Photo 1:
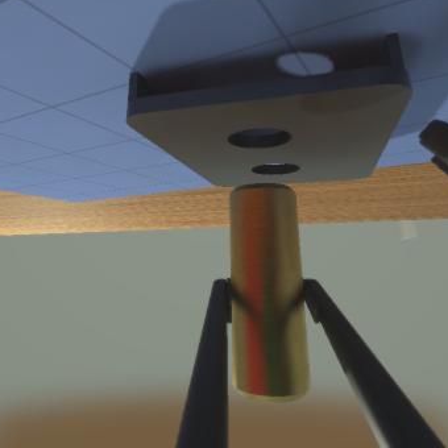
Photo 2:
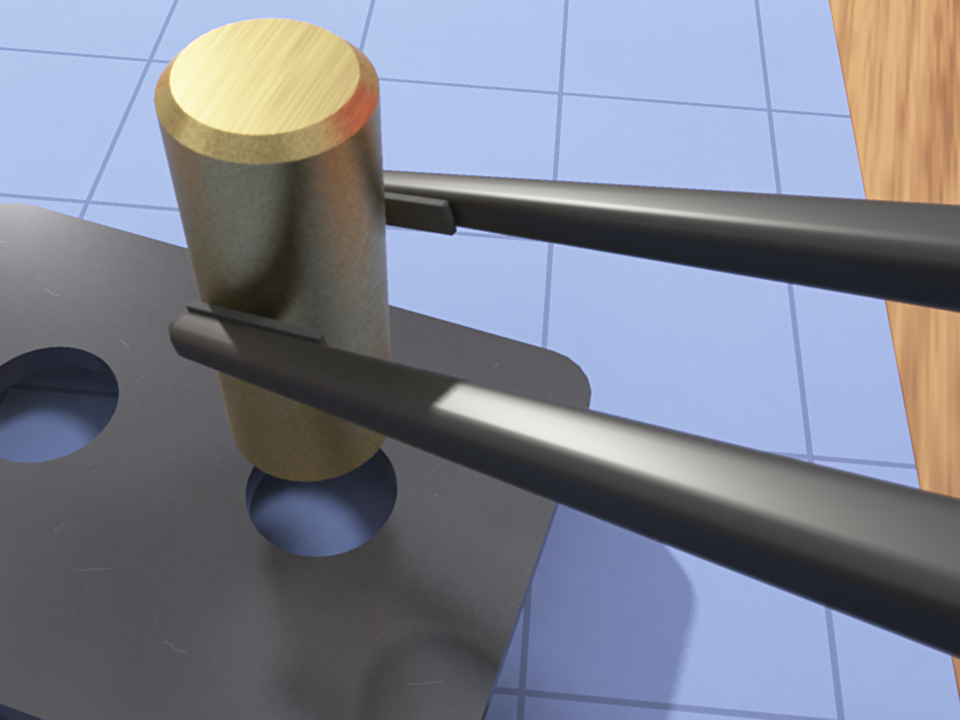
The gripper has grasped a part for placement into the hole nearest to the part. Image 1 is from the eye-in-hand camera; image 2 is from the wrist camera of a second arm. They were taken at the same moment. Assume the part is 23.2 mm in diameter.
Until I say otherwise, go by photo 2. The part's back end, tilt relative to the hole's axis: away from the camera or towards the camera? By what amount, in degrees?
0 degrees
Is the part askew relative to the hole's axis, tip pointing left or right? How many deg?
0 degrees
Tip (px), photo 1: (261, 188)
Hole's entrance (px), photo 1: (259, 139)
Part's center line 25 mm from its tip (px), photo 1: (265, 263)
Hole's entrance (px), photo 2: (321, 489)
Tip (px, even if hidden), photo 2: (312, 420)
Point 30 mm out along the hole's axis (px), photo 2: (305, 370)
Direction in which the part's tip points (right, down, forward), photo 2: [-0.03, 0.63, 0.78]
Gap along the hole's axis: 18.4 mm
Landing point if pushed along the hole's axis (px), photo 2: (322, 489)
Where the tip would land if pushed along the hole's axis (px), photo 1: (259, 139)
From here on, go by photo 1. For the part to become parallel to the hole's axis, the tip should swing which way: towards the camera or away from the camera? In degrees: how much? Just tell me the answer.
0 degrees
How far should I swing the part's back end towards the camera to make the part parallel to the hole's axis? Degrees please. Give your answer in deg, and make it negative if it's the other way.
0
